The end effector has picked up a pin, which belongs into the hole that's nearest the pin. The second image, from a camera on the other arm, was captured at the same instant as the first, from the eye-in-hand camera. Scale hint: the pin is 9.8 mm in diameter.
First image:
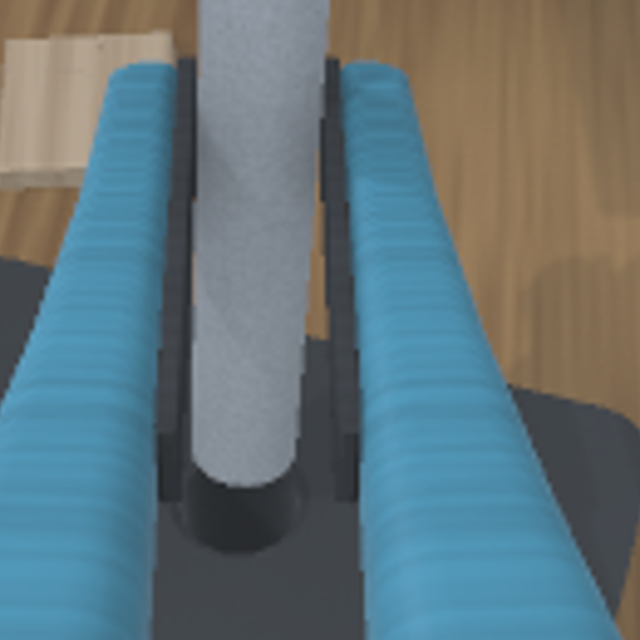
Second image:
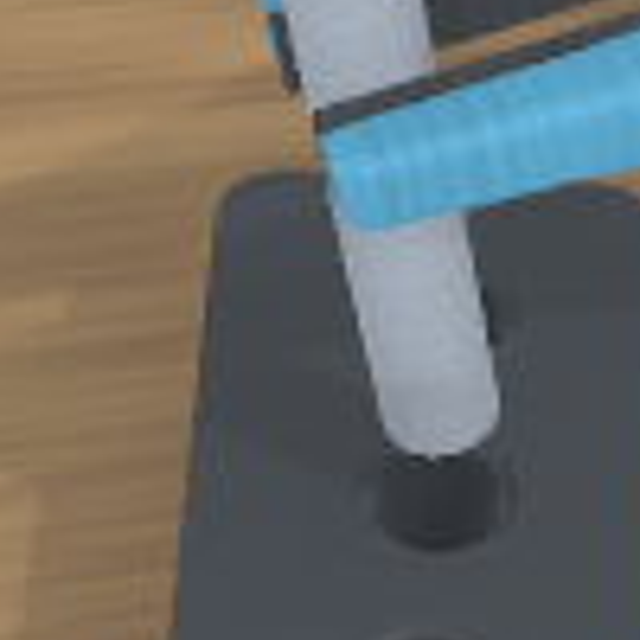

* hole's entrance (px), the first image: [239, 498]
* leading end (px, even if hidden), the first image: [243, 454]
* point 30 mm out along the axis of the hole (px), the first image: [227, 313]
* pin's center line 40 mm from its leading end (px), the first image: [259, 110]
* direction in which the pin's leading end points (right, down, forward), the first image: [-0.04, 0.82, 0.57]
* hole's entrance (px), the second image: [437, 492]
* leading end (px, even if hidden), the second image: [442, 419]
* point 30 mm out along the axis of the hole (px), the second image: [448, 246]
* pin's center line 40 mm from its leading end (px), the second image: [365, 59]
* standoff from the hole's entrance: 8.7 mm
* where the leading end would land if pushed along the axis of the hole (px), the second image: [439, 485]
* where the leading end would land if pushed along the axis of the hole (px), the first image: [246, 501]
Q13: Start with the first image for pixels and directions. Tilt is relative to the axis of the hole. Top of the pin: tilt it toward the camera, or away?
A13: Toward
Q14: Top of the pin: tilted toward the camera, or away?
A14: Away
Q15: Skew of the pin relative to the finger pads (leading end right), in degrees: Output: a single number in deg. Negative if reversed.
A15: -2.2
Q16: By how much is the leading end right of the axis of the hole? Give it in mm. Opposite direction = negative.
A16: +0.6
